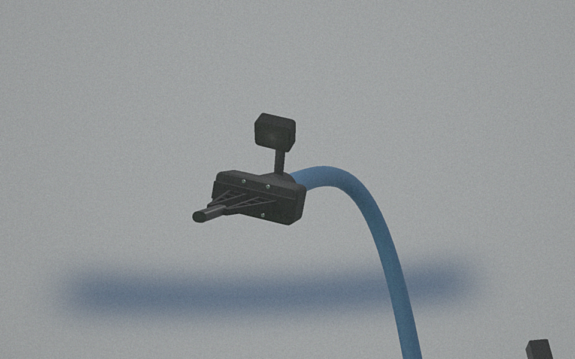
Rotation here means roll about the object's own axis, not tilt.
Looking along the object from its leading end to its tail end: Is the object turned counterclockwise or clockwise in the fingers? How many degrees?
7° counterclockwise
